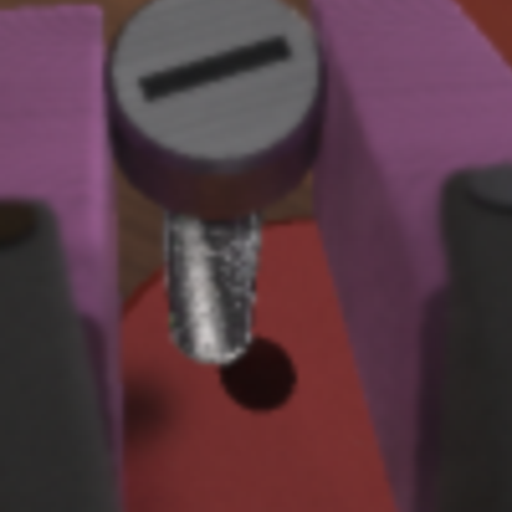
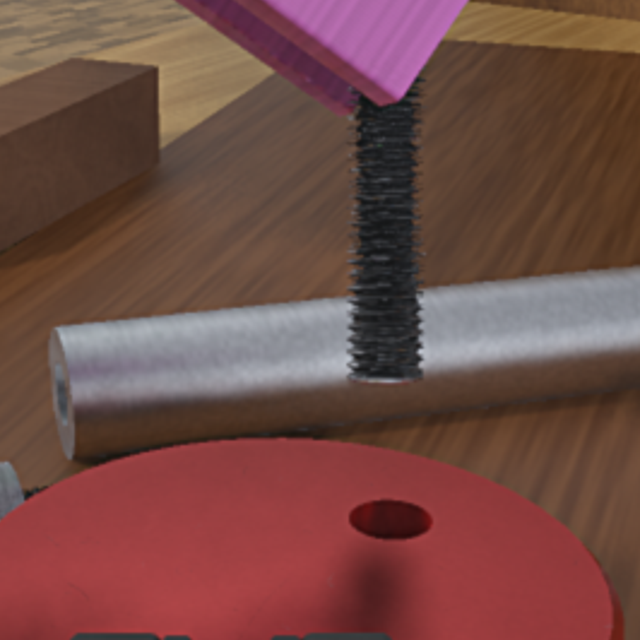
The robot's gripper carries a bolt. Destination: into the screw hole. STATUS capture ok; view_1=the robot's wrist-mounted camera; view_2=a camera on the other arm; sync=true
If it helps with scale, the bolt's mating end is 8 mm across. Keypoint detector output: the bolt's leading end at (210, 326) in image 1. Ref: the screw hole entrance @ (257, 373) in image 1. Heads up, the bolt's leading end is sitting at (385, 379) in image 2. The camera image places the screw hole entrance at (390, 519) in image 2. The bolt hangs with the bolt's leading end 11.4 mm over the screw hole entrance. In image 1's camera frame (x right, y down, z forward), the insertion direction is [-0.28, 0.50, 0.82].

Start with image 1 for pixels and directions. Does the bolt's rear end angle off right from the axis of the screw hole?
No
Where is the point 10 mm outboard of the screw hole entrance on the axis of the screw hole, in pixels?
(290, 338)
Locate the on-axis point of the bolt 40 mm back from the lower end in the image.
(215, 109)
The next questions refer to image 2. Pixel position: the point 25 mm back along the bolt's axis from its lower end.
(386, 124)
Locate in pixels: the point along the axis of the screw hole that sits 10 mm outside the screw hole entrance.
(395, 428)
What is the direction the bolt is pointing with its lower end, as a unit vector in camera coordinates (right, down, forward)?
[0.02, 0.98, 0.19]
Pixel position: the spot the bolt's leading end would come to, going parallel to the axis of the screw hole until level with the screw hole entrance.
(379, 480)
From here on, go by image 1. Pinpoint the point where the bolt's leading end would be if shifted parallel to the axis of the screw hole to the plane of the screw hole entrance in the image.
(177, 368)
